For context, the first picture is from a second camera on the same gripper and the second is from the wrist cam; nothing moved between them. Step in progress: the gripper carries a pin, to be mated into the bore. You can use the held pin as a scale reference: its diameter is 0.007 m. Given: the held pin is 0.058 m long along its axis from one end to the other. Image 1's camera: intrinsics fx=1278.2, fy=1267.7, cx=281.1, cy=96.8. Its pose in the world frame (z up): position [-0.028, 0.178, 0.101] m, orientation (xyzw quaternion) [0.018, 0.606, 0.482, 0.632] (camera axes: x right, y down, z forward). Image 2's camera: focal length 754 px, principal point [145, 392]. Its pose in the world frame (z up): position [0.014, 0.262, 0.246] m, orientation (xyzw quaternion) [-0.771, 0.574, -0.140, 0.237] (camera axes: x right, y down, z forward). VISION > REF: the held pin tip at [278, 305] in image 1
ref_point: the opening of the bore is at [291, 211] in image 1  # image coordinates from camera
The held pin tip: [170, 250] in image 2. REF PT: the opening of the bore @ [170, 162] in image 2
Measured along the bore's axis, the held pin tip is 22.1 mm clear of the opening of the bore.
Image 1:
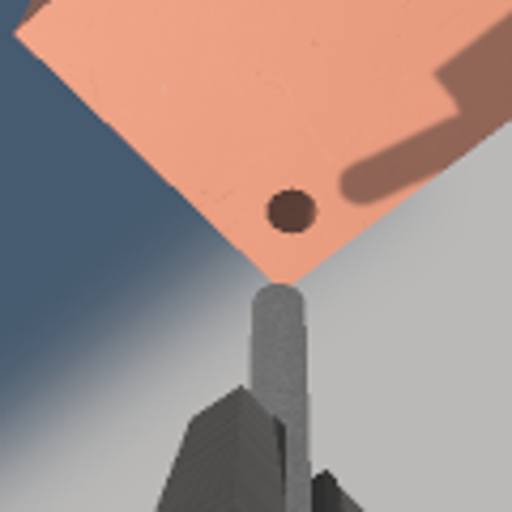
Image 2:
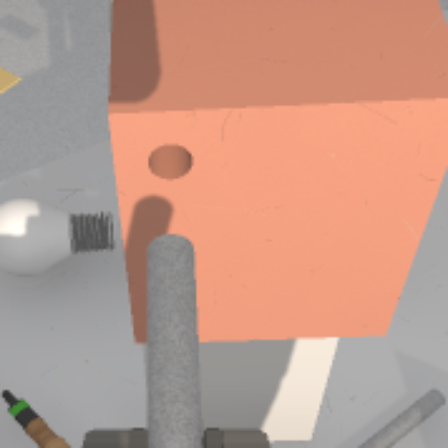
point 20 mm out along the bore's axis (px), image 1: [292, 284]
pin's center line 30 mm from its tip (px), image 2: [174, 428]
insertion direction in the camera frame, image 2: [0.00, -0.85, 0.53]
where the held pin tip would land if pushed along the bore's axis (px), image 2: [168, 149]
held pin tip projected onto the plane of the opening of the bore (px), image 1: [278, 223]
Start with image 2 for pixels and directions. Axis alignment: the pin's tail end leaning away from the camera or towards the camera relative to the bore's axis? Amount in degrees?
0.0°
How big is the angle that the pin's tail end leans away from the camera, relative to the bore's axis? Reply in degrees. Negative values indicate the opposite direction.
0.0
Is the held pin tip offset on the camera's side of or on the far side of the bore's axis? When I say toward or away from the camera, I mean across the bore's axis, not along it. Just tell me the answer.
camera's side
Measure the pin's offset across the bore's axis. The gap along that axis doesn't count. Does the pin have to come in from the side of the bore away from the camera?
No
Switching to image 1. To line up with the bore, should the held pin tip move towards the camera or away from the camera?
towards
